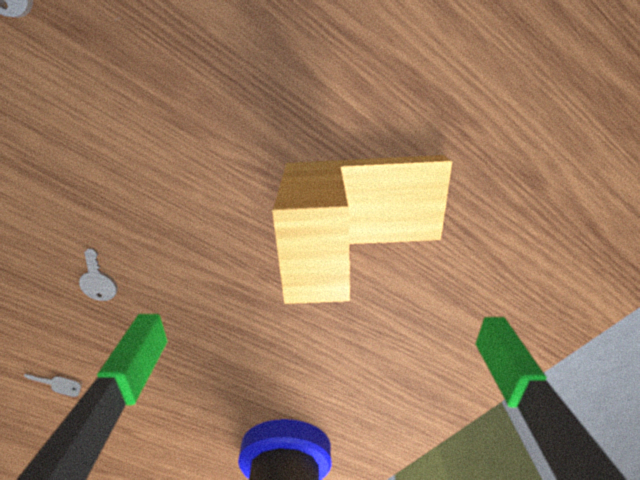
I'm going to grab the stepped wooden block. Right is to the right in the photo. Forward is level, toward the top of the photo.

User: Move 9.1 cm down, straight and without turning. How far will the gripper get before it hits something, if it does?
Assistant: All the way
